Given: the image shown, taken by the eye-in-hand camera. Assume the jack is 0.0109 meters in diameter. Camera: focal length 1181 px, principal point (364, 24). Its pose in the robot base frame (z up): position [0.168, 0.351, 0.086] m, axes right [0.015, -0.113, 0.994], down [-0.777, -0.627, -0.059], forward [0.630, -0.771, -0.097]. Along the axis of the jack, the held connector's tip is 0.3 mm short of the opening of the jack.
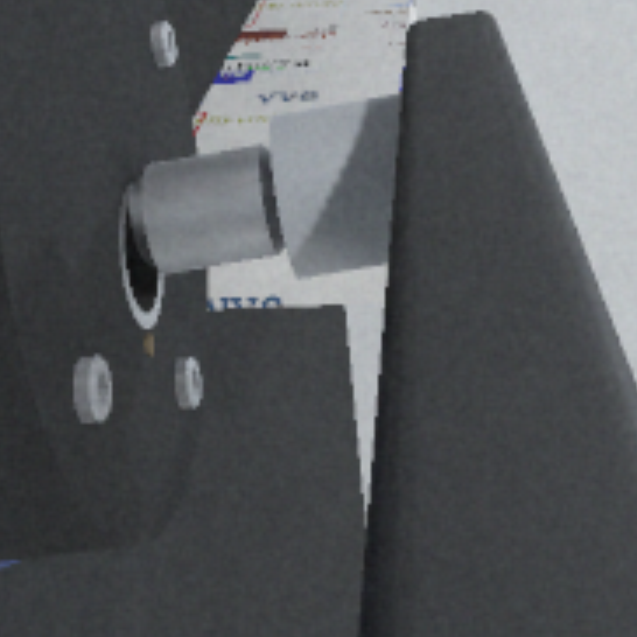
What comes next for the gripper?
Tilt the held connector's rear end 2.1° toward the bottom of the picture, pivoting on its tip. Shift the held connector 3.1 mm toward the bottom of the picture. Then push it straight in.
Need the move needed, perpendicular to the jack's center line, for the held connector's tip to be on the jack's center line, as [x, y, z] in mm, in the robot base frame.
[-2.5, -1.8, 0.3]
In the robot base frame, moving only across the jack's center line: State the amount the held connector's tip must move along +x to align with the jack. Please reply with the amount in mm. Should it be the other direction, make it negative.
-2.5
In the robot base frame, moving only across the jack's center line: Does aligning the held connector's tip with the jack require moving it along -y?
Yes
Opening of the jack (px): (141, 254)
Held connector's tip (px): (141, 221)
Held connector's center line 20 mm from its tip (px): (349, 185)
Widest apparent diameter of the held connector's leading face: 78 px
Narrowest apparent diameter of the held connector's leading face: 19 px
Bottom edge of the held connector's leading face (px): (146, 260)
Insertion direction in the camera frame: [-0.99, 0.14, 0.07]
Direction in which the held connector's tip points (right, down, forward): [-0.98, 0.17, 0.04]
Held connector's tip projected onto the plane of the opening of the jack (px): (137, 222)
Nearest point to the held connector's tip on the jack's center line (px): (145, 254)
